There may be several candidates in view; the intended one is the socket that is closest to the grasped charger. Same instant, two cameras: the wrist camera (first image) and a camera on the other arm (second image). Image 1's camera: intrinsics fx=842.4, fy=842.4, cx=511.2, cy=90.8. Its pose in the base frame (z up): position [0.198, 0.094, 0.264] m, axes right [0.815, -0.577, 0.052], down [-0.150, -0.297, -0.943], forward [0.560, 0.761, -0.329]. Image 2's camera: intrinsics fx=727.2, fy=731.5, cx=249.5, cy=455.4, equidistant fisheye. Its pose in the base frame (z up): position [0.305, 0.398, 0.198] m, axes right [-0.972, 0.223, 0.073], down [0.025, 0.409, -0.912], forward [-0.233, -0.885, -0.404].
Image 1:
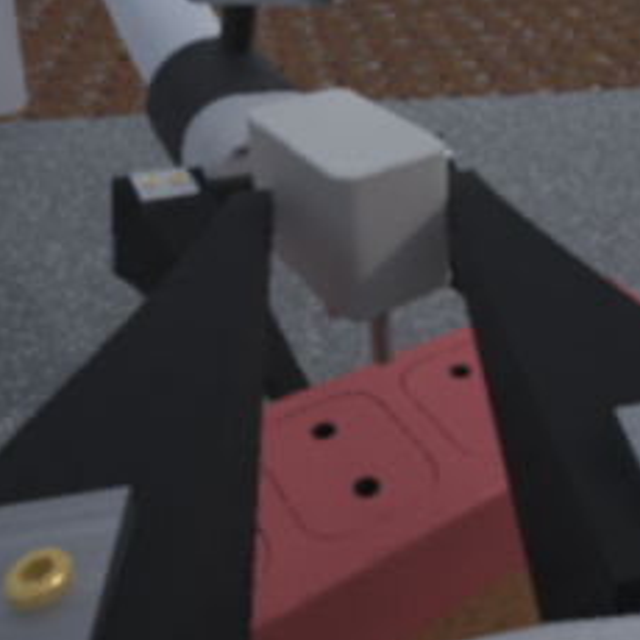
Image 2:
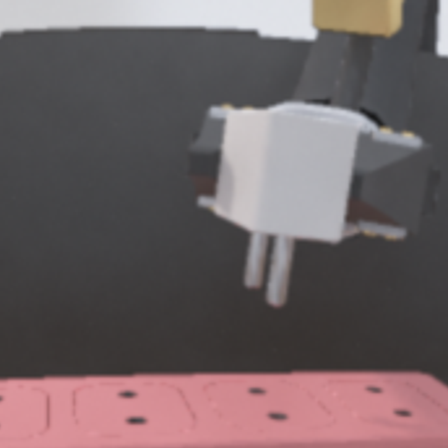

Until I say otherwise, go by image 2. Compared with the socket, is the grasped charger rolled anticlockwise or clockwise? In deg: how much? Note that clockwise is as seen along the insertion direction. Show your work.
Across its tip, its midline runs from (255, 293) to (271, 294)
Matched to the socket, that would run from (255, 293) to (271, 295)
So it's rolled about 1° anticlockwise
Final answer: Anticlockwise, 1°

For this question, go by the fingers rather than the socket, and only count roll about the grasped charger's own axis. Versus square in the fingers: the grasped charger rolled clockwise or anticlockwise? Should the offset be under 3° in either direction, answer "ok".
Anticlockwise

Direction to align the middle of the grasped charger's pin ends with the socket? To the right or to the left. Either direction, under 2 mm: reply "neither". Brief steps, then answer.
Tip at (263, 294), socket at (266, 403)
Gap along the axis ≈ 28.9 mm
Pushed straight in, it lands at (254, 402)
Its miss has a component of 12.2 px to the left
Scale that way ≈ 3.8 px/mm
Offset = 12.2 / 3.8 = 3.2 mm
Final answer: Right
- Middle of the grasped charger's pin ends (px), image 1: (358, 336)
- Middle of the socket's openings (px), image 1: (344, 457)
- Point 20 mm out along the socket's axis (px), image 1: (342, 377)
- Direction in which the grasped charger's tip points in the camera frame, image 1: [0.01, 0.94, 0.35]
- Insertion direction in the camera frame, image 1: [-0.05, 0.94, 0.33]
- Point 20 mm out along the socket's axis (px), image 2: (273, 329)
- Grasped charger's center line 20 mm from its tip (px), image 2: (274, 215)
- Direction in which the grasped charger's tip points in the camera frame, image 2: [-0.13, 0.90, 0.41]
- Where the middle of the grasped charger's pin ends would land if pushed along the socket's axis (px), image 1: (359, 453)

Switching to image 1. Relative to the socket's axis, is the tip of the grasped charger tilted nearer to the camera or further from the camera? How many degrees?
0°

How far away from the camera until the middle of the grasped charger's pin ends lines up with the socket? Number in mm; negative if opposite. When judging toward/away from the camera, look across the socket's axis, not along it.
-0.8
